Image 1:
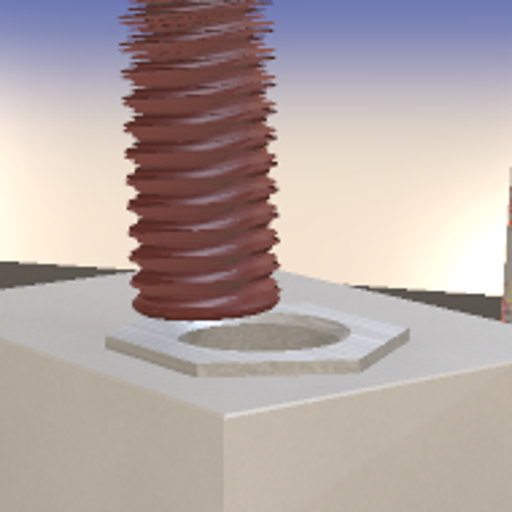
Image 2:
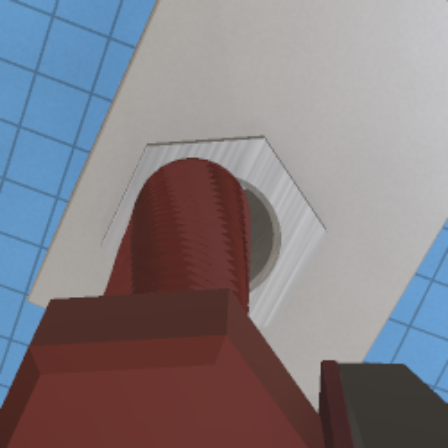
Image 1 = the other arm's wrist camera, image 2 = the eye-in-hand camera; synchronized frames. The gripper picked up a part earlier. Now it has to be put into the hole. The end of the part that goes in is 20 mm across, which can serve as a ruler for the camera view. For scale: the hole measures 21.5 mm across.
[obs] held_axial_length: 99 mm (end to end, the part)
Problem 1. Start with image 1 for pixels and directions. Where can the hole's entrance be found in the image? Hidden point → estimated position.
(258, 331)
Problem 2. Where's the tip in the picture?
(205, 306)
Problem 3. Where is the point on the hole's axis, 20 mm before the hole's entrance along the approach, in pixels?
(261, 173)
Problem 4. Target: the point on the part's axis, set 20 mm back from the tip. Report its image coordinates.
(200, 148)
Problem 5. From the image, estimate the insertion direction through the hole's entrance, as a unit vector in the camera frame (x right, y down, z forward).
[0.01, 0.92, 0.38]
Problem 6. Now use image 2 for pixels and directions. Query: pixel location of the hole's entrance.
(213, 239)
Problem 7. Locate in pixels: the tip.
(193, 212)
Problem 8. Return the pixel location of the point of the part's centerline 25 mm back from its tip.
(185, 257)
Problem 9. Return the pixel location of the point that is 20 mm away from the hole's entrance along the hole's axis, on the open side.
(211, 280)
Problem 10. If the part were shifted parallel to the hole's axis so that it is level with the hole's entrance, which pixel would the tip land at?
(193, 206)
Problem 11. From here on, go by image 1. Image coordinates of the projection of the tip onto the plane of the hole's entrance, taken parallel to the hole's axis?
(205, 331)
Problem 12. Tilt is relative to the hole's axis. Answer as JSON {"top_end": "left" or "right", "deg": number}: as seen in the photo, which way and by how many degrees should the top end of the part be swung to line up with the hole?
{"top_end": "right", "deg": 2}
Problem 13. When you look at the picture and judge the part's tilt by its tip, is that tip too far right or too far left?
The tip is too far right.
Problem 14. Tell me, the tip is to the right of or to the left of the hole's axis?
Left
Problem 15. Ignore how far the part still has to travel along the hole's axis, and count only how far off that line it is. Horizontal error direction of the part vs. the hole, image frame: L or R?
L
